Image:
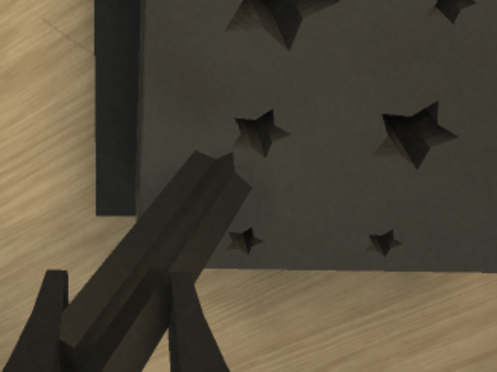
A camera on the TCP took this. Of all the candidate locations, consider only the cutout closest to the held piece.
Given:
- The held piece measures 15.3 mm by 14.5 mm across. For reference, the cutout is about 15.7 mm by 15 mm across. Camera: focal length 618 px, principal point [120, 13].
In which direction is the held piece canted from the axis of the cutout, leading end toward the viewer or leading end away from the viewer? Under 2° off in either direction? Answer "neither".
Away

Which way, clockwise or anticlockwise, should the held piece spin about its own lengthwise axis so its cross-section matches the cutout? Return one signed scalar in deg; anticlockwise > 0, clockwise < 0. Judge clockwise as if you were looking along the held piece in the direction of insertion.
0

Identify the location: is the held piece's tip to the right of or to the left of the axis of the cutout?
Left

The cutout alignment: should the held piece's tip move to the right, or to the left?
Right

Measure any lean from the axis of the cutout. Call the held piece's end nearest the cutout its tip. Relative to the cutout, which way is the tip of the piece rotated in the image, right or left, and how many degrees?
Right, 26 degrees

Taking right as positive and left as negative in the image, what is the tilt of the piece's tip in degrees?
26°

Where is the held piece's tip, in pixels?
[219, 176]

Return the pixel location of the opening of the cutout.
[258, 133]

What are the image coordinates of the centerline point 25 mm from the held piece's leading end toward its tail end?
[173, 240]

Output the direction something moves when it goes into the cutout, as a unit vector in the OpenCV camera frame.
[0.01, -0.46, 0.89]

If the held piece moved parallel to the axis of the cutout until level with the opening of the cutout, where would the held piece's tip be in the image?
[212, 138]

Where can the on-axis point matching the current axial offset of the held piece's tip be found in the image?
[270, 170]

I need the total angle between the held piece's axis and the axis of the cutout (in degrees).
30°
